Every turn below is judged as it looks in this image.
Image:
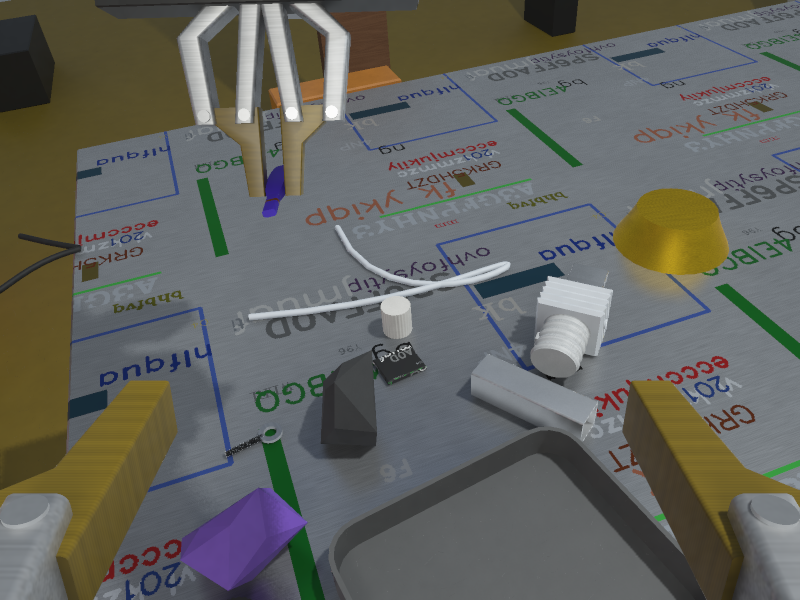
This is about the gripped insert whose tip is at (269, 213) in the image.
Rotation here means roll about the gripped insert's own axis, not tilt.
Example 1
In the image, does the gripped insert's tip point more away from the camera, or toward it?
toward
